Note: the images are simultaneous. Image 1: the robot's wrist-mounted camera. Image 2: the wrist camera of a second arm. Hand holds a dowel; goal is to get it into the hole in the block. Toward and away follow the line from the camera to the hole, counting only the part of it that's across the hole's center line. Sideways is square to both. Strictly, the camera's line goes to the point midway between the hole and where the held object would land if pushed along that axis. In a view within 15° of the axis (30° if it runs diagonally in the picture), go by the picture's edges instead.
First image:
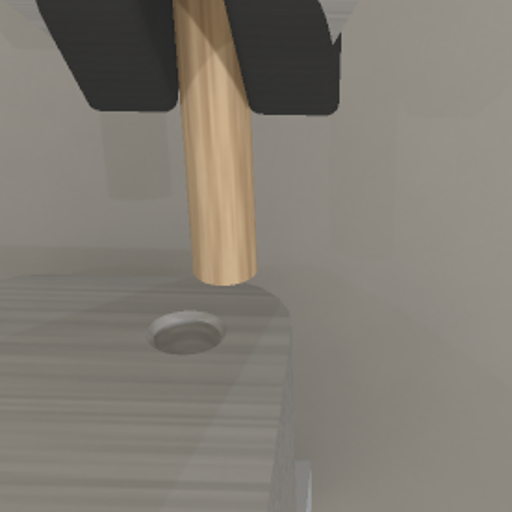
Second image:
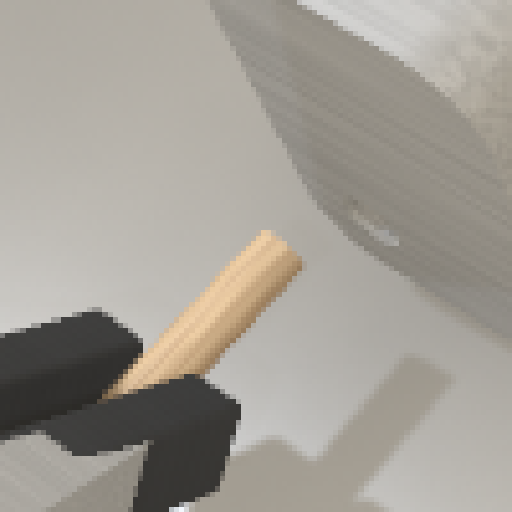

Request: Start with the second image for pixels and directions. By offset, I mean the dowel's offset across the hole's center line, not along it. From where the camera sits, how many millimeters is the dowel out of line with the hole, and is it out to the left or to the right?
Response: 5 mm, to the left
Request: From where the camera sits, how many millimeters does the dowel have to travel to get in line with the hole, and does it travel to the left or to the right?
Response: 5 mm, to the right
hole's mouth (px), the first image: (186, 332)
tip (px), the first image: (225, 269)
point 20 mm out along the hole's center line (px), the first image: (172, 159)
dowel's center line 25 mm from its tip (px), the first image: (211, 24)
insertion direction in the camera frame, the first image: [-0.01, 0.83, 0.56]
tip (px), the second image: (282, 249)
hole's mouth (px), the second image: (371, 221)
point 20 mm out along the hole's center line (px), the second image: (254, 348)
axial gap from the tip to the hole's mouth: 9 mm
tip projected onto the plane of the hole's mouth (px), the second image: (335, 193)
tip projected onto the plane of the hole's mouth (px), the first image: (229, 344)
